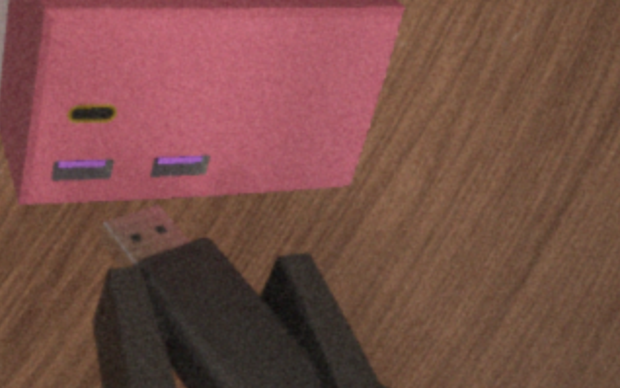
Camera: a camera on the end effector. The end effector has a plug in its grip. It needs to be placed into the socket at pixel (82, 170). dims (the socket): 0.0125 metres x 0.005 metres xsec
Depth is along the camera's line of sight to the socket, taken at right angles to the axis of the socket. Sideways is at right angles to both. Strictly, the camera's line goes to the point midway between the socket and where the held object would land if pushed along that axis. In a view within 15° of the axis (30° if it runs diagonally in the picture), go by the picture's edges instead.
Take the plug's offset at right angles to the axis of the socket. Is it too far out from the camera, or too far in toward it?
Too far in toward the camera, 4.7 mm.

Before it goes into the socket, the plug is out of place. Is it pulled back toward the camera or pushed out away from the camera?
Pulled back

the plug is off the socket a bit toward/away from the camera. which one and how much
toward, 4.7 mm

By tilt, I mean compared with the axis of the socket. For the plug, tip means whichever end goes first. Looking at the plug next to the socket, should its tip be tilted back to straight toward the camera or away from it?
Its tip should be tilted back away from the camera.

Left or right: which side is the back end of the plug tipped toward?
Right

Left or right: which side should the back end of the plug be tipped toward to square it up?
Left

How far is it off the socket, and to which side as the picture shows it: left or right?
4.6 mm to the right

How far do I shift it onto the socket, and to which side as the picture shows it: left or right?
4.6 mm to the left

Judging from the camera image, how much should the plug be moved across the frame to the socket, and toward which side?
4.6 mm toward the left
